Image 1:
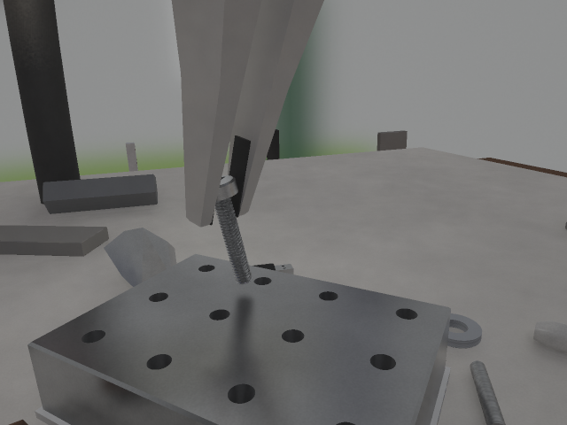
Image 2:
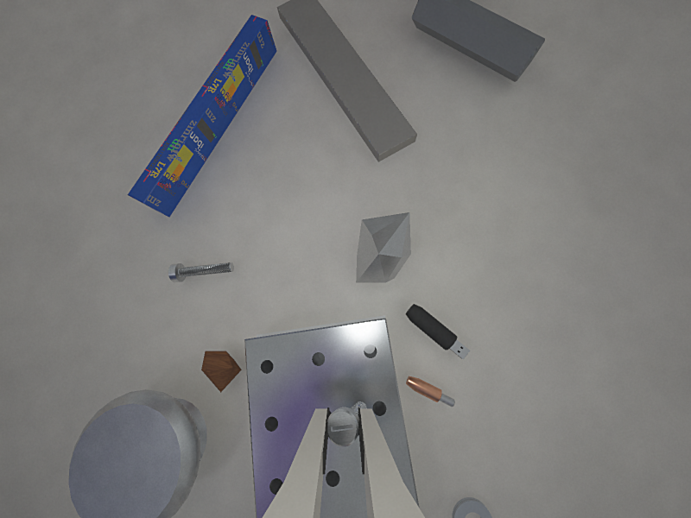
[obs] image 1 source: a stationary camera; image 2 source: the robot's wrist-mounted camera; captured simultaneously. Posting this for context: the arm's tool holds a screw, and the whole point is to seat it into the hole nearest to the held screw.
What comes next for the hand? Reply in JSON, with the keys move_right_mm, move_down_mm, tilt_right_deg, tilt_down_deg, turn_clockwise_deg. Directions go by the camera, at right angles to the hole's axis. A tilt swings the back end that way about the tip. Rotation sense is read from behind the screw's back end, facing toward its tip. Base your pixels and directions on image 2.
{"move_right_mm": 11.5, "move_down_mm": 1.1, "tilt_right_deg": 10, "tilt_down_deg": 5, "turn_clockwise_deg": 0}
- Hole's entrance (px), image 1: [262, 281]
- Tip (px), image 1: [244, 280]
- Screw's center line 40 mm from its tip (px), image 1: [221, 199]
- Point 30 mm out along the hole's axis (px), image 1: [259, 221]
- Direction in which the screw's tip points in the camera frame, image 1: [0.20, 0.91, 0.37]
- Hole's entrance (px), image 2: [379, 408]
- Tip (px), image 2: [360, 408]
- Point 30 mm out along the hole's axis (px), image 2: [382, 424]
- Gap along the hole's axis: 0.0049 m
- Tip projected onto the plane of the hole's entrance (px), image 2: [360, 406]
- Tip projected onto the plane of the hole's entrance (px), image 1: [244, 289]

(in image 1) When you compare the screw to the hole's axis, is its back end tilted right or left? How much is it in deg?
Left, 10°

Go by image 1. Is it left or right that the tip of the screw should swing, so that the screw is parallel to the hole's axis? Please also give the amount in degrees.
Left, 10°

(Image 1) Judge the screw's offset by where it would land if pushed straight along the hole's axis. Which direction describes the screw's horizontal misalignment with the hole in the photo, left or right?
Left
